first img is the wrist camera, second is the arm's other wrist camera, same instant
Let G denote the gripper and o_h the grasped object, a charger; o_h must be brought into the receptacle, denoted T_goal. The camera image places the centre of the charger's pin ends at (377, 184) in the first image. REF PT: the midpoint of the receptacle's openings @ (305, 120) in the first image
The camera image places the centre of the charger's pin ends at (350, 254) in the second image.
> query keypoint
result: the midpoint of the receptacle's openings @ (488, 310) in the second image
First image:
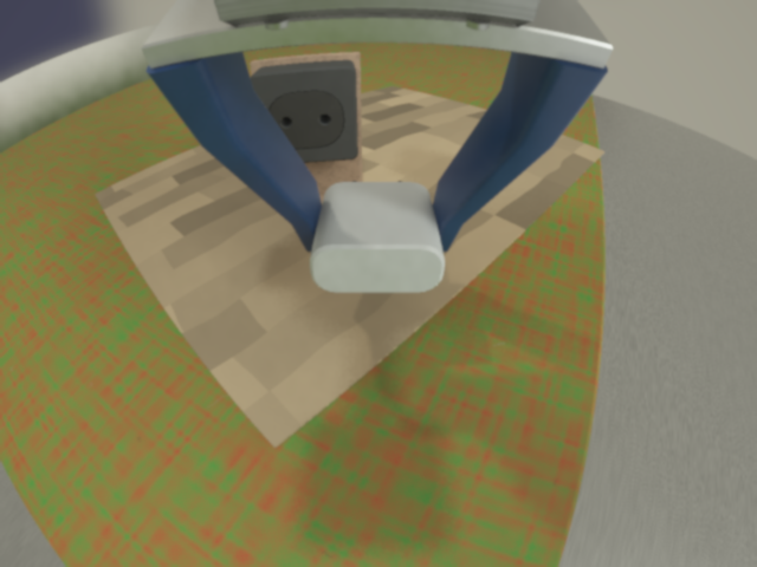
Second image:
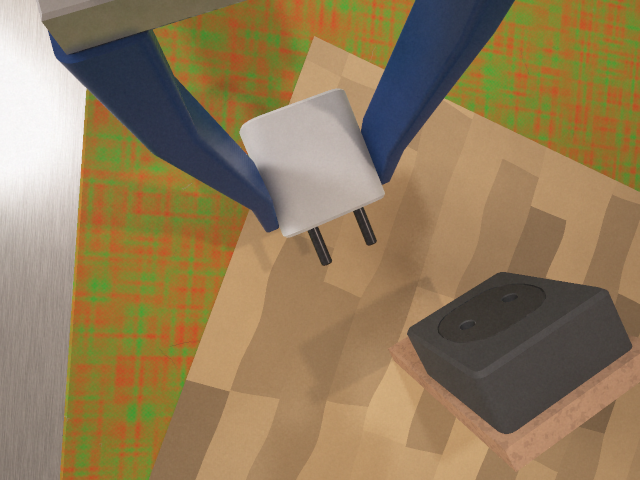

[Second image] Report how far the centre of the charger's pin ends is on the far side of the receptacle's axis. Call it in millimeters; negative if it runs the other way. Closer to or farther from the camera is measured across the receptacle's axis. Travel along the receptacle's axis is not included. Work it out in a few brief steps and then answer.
The second image: tip at (350, 254), receptacle at (488, 310)
The first image: tip at (377, 184), receptacle at (305, 120)
Let g be the gap along the axis, d the offset away from the second image's camera, and s the offset to the right in the second image
s ≈ -35.3 mm
In the second image it looks 36.0 mm out along the axis: 0.9 g + 0.44 d + 0.06 s = 36.0
In the first image it looks 19.8 mm out along the axis: 0.31 g + 0.95 d - 0.04 s = 19.8
Solving: g = 39.1 mm, d = 6.6 mm
Final answer: 6.6
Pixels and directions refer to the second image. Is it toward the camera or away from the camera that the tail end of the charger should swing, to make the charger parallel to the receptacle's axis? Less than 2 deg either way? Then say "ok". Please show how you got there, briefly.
If it were straight, the charger would be seen about 80° from end-on
It's seen about 81° from end-on
Its tail end leans 81 - 80 = 1° away from the camera, so its tip points toward the camera
Final answer: ok
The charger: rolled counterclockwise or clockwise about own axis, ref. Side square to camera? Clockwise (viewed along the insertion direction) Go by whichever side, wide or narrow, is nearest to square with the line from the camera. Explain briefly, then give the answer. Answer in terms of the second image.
Across its tip, its midline runs from (322, 266) to (376, 241)
Square to the camera, that would run from (321, 265) to (378, 242)
So it's rolled about 13° counterclockwise
Final answer: Counterclockwise
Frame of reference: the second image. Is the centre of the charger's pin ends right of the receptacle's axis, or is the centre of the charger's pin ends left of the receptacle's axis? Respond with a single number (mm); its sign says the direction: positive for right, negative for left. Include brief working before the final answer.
Tip at (350, 254), receptacle at (488, 310)
Gap along the axis ≈ 39.3 mm
Pushed straight in, it lands at (396, 341)
Its miss has a component of 96.4 px left
Scale that way ≈ 2.73 px/mm
Offset = 96.4 / 2.73 = 35.3 mm
Final answer: -35.3
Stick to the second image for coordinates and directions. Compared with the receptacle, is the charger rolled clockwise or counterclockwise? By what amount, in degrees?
0 deg
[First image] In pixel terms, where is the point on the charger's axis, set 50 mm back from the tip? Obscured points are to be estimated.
(377, 257)
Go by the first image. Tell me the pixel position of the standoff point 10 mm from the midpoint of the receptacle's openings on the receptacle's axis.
(304, 127)
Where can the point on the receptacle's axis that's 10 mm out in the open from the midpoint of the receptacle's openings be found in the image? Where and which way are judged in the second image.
(476, 286)
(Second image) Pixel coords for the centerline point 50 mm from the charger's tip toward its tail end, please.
(298, 129)
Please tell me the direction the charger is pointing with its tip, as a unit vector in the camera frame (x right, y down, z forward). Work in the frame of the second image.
[0.38, 0.92, 0.10]
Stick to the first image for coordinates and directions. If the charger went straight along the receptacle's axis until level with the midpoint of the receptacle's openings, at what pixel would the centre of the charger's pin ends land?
(370, 149)
